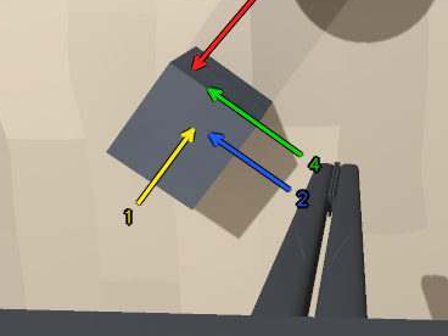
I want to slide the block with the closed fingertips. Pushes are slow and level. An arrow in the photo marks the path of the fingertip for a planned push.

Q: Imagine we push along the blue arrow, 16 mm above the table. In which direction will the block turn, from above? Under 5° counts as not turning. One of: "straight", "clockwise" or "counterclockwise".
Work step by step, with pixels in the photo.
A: The push goes from [288, 189] to [211, 135].
In the photo, it goes mostly left.
The center of mass is at [194, 125].
The push's line passes through the center of mass.
Pushing left, through the center of mass, slides it with almost no turn.
Answer: straight
